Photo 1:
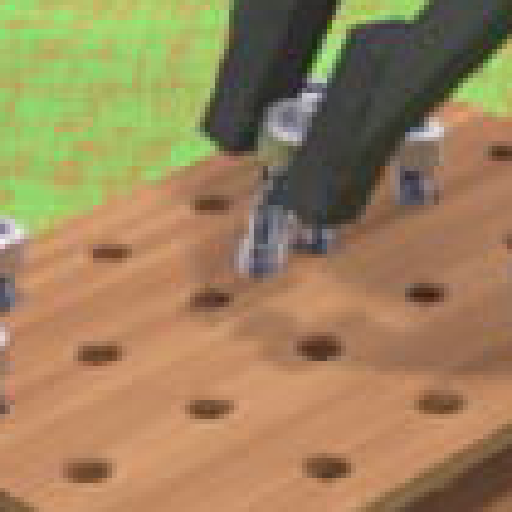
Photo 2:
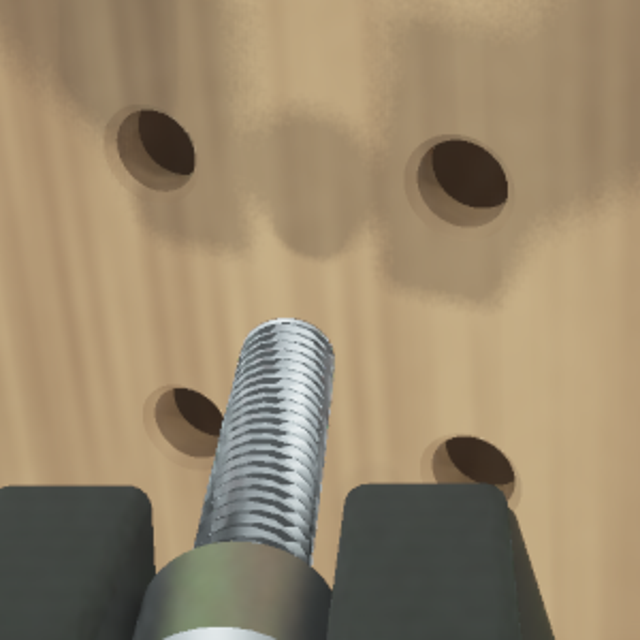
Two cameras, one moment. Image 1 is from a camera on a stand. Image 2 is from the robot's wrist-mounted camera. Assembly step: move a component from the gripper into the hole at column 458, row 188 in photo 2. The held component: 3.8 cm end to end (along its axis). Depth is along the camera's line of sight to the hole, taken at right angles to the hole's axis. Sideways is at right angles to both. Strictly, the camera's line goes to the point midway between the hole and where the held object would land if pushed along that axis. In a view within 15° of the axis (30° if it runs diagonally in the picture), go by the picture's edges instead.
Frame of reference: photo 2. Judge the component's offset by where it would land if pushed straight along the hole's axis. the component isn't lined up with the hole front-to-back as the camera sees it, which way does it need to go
forward, toward the camera
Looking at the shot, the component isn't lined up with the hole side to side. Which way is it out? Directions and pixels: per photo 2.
Left
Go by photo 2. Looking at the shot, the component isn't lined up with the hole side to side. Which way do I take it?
Right
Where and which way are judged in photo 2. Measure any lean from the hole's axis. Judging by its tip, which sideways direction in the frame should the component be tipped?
Right
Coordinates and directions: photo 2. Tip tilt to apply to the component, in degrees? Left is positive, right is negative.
-16°
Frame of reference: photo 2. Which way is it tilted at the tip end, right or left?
left
